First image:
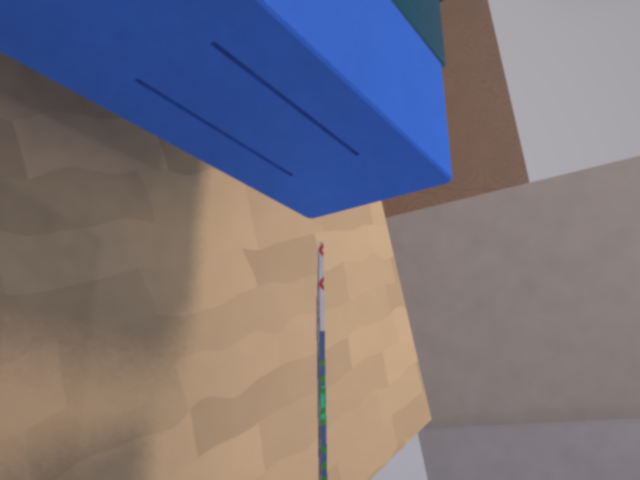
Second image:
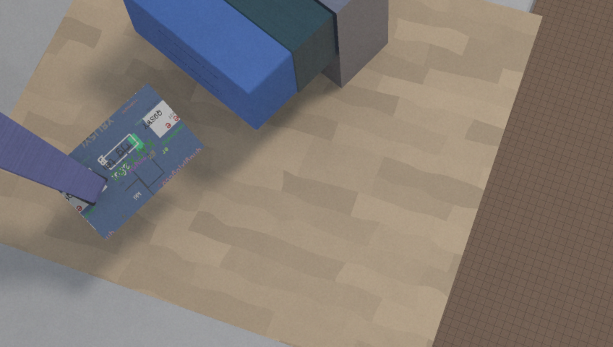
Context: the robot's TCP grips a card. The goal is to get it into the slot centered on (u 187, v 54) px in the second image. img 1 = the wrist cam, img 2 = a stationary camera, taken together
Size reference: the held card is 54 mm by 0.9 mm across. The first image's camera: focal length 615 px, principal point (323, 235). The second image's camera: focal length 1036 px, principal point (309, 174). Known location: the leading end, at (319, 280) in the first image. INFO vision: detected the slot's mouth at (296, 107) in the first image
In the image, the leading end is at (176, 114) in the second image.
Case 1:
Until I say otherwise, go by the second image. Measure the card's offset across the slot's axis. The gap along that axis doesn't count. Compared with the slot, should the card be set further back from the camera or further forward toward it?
Further back
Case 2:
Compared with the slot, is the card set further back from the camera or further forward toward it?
Further forward
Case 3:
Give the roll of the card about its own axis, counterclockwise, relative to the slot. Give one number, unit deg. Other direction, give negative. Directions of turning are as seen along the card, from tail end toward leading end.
-34
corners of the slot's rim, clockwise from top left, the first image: (212, 46), (217, 44), (358, 152), (353, 154)
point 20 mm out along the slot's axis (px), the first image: (296, 189)
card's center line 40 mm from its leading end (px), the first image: (321, 458)
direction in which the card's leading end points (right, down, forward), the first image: [-0.02, -0.94, 0.35]
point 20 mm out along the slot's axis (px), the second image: (165, 74)
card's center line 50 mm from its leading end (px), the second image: (118, 168)
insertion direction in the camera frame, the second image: [0.68, -0.68, 0.27]
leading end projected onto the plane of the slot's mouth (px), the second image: (213, 80)
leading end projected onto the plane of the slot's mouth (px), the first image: (317, 156)
